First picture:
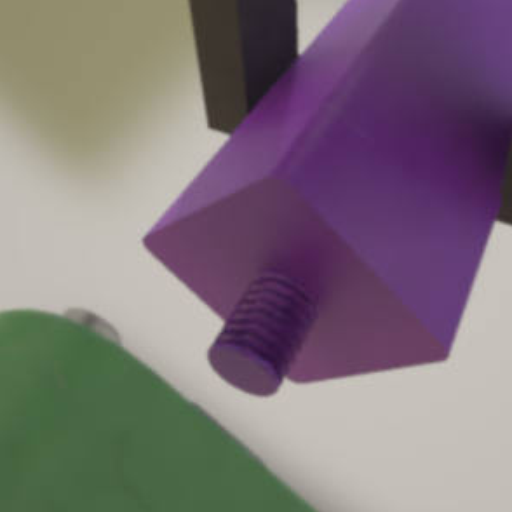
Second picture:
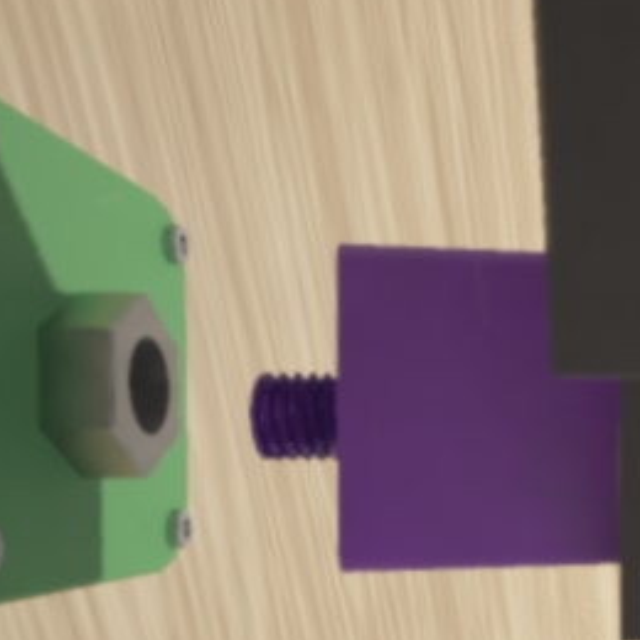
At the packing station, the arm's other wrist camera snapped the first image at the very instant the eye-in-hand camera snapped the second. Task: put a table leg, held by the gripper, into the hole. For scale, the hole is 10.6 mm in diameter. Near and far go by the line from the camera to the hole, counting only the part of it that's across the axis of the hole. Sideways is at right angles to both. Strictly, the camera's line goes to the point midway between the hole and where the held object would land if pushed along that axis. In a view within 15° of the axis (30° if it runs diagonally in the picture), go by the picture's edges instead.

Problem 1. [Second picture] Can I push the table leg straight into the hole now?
No. Move the table leg 3.3 mm up in the image and 2.8 mm toward the camera. Then push it straight in.
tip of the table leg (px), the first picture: (241, 373)
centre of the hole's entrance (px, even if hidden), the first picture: (187, 437)
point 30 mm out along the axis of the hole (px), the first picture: (309, 236)
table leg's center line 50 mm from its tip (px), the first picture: (393, 116)
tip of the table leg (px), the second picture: (262, 416)
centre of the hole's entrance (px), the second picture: (149, 385)
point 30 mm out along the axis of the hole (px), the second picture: (431, 387)
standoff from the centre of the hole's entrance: 11.0 mm
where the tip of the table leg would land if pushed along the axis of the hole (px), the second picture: (161, 416)
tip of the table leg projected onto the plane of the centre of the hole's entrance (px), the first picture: (192, 455)
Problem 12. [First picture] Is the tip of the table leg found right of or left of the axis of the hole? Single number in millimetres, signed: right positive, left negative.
1.5
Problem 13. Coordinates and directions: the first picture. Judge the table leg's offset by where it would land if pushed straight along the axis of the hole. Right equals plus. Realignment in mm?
-1.5 mm
